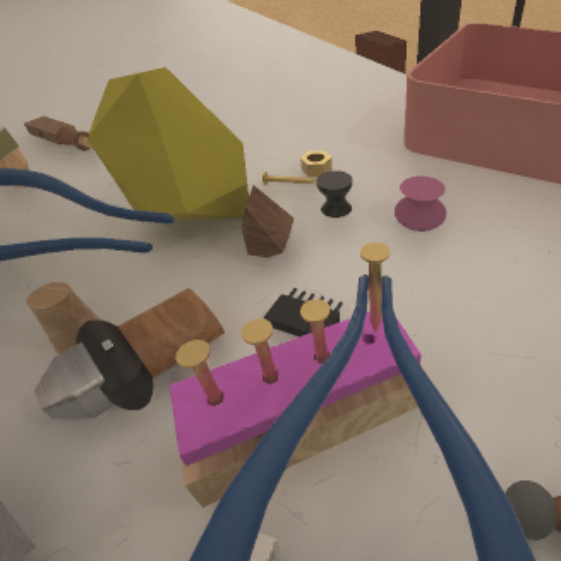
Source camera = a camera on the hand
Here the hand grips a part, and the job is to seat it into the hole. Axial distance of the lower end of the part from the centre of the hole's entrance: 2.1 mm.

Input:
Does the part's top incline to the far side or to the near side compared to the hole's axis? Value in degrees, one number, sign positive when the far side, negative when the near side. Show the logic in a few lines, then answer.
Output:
If it were straight, the part would be seen about 38° from end-on
It's seen about 41° from end-on
Its top leans 41 - 38 = 3° to the far side, so its lower end points to the near side
Final answer: 3

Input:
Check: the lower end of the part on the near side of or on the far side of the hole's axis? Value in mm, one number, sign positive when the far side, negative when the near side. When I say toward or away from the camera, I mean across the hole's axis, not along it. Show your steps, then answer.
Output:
Lower end at [375, 331], hole at [369, 338]
Gap along the axis ≈ 2.1 mm
Pushed straight in, it lands at [375, 335]
Its miss has a component of 2.7 px to the far side
Scale that way ≈ 2.19 px/mm
Offset = 2.7 / 2.19 = 1.2 mm
Final answer: 1.2
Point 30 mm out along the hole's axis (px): [368, 279]
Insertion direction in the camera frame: [0.00, 0.73, 0.68]
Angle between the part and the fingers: 78°
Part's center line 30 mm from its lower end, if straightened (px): [375, 272]
